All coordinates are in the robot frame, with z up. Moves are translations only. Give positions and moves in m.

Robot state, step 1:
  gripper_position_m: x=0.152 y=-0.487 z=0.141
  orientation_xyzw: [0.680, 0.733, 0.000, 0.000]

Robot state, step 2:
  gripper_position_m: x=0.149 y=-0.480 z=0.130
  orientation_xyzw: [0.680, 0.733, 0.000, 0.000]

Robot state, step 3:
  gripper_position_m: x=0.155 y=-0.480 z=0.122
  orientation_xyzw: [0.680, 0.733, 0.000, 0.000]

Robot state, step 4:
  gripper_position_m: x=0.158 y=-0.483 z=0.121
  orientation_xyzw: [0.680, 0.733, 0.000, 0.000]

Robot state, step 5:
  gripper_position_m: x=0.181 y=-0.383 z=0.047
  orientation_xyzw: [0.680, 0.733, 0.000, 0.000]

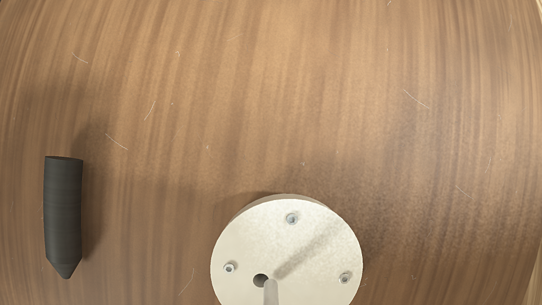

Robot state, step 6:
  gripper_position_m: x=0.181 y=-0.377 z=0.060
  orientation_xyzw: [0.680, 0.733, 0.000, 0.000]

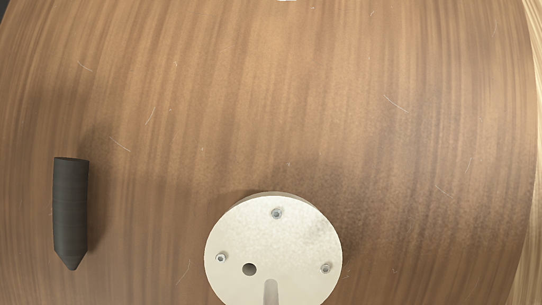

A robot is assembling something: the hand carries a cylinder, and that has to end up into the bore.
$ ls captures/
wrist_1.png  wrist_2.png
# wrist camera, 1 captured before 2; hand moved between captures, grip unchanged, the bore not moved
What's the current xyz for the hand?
x=0.181 y=-0.377 z=0.060

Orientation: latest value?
[0.680, 0.733, 0.000, 0.000]
